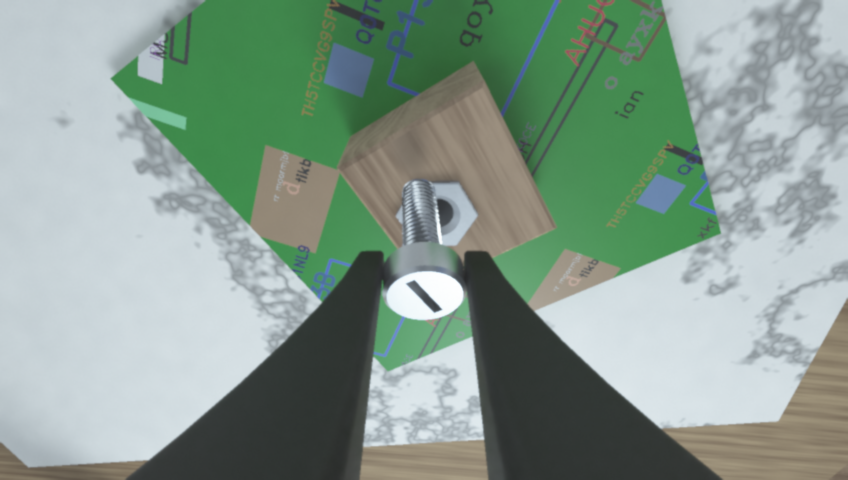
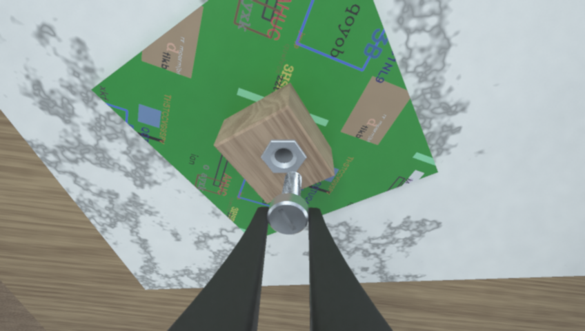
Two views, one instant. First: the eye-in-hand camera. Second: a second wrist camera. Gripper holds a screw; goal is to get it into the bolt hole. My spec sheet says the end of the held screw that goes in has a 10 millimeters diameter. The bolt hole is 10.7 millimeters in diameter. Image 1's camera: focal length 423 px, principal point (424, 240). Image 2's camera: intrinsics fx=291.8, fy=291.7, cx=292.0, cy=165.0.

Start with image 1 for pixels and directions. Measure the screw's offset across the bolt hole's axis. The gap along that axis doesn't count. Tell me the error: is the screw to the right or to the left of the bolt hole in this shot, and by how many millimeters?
To the left, 5.4 millimeters
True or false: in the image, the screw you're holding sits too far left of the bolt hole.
True
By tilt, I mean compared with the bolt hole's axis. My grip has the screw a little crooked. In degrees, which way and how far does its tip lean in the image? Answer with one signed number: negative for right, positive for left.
2.3°
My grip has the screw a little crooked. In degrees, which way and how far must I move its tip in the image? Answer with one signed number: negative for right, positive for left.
-2.3°
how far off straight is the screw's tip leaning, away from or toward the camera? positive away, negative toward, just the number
-11.7°
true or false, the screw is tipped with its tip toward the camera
true
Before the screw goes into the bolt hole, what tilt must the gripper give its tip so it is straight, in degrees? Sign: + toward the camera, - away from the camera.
-11.7°
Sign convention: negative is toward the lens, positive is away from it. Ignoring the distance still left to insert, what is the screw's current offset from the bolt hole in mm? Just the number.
-11.1
